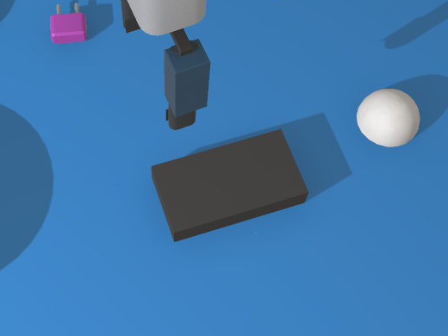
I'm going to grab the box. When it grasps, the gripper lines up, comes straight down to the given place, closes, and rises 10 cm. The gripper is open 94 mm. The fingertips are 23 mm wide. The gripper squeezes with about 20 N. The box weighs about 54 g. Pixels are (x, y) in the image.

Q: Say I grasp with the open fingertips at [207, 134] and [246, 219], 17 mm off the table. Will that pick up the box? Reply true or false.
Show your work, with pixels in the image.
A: Way in: clear.
The fingers overlap it by 7 mm from their tips.
Width at the pads: 69 mm
Once gripped, the pads press on it head-on.
Weight: about 54 g
Center of mass: [228, 184], 1 mm horizontally from the middle of where it's gripped
The pads can hold that.
Answer: true
